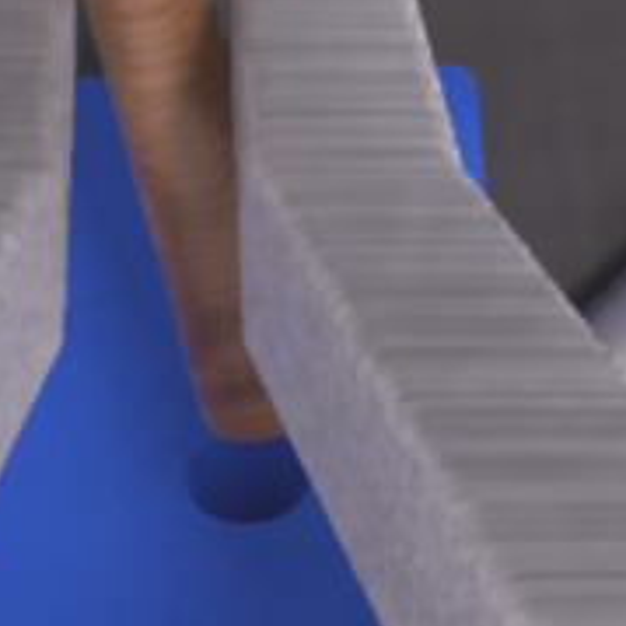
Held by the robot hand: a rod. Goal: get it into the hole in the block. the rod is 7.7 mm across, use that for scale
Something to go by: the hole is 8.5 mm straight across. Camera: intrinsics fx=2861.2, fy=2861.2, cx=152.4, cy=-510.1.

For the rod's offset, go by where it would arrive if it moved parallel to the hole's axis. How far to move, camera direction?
2.1 mm away from the camera.

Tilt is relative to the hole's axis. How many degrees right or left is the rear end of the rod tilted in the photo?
9° left.

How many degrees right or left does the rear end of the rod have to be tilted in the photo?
9° right.

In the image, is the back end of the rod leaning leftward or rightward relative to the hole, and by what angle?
Leftward, 9°

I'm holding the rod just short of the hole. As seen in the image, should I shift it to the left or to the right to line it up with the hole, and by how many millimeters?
To the left, 1.1 mm

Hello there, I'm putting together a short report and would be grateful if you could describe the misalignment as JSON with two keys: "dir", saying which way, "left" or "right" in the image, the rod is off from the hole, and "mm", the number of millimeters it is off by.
{"dir": "right", "mm": 1.1}

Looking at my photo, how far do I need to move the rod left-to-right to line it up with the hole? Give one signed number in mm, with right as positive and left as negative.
-1.1 mm

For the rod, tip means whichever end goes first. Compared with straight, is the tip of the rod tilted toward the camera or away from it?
The tip is tilted 3° toward the camera.
